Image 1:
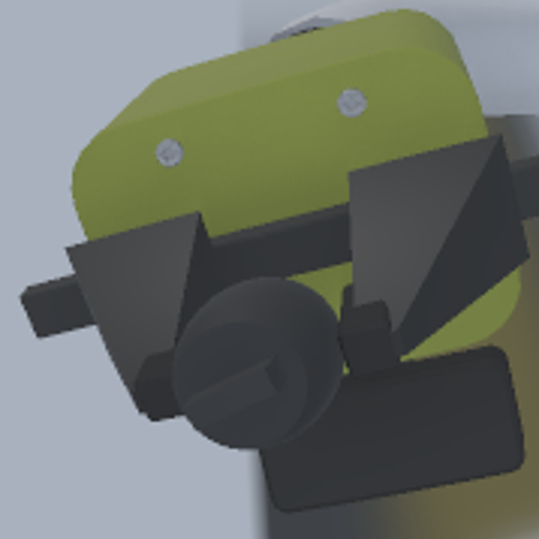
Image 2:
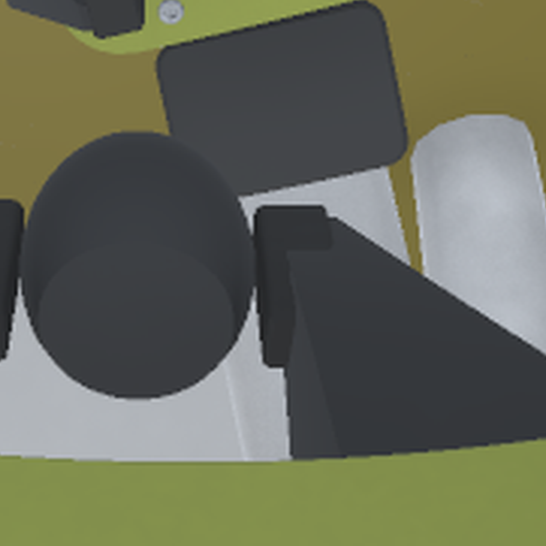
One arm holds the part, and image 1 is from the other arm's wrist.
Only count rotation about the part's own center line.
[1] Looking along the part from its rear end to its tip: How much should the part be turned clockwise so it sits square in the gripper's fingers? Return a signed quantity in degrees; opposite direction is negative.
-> -12
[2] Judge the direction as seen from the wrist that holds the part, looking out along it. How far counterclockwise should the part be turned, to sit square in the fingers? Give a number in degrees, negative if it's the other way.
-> 12
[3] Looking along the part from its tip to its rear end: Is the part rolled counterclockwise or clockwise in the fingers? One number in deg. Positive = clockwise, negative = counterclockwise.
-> -12
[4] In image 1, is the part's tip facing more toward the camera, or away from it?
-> toward
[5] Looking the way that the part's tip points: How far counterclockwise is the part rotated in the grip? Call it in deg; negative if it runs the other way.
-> -12
